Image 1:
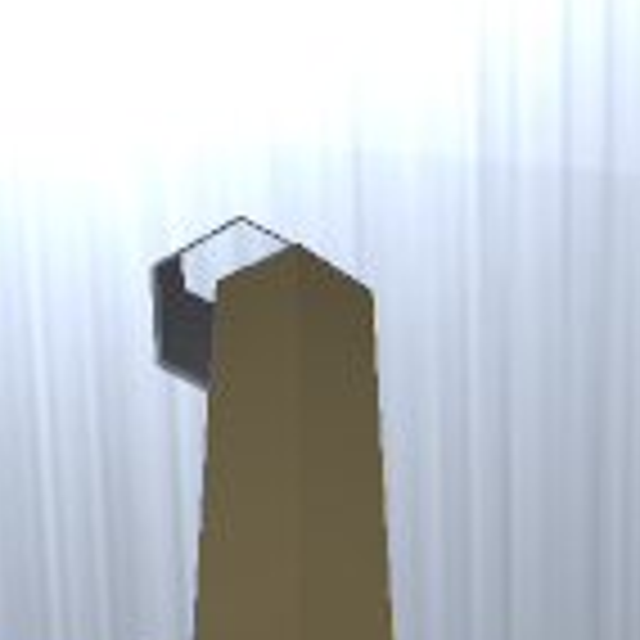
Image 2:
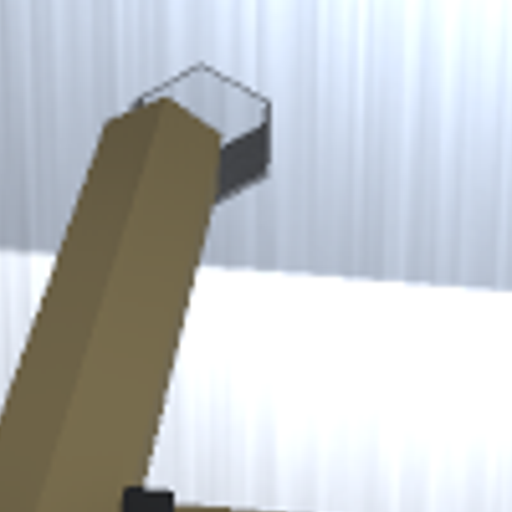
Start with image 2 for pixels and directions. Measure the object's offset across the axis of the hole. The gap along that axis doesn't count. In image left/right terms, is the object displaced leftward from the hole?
Yes
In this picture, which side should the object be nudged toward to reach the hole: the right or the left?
It should be nudged toward the right.
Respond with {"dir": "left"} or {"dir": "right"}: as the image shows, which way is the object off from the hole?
{"dir": "left"}
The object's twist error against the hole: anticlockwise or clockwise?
The twist error is clockwise.
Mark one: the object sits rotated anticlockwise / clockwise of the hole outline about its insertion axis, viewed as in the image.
clockwise
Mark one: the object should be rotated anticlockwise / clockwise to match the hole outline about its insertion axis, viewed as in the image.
anticlockwise
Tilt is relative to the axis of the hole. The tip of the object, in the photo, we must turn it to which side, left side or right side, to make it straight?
left
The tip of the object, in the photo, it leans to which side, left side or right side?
right
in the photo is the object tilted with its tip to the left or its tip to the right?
right
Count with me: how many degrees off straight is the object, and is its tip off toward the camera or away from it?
3 degrees, toward the camera.
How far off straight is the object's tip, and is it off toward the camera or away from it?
3°, toward the camera
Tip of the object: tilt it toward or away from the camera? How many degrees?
Away, 3°
